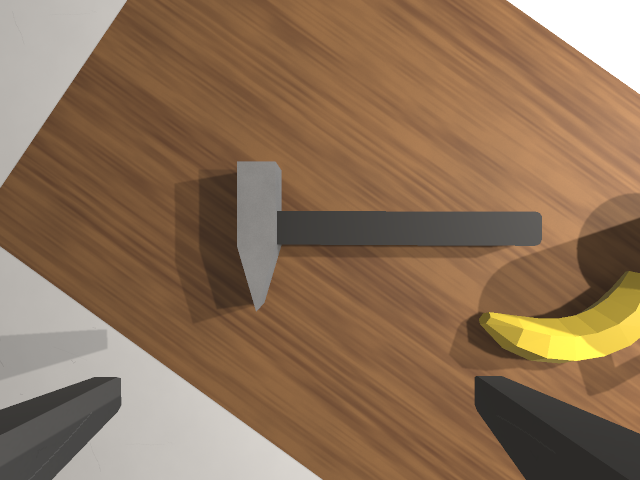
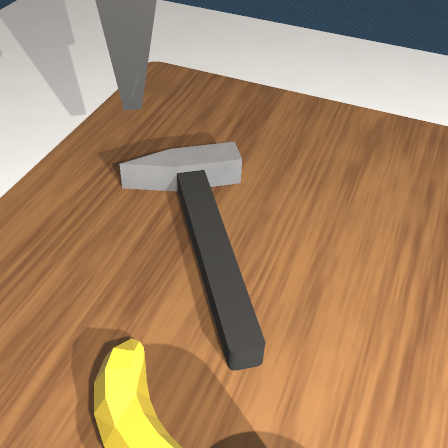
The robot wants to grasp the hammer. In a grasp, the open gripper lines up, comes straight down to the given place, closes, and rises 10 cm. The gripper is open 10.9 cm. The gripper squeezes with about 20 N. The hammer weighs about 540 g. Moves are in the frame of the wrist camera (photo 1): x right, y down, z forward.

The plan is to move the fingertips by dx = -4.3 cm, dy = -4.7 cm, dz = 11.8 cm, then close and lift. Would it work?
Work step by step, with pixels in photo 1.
Open fingertips: (175, 240) and (325, 238)
Their height above the table: 2.3 cm
Way in: clear.
The fingers overlap it by 0.4 cm from their tips.
Width at the pads: 2.7 cm
Once gripped, the pads press on it head-on.
Weight: about 540 g
Center of mass: (275, 223), 1.6 cm horizontally from the middle of where it's gripped
The pads can hold that.
Answer: Yes.
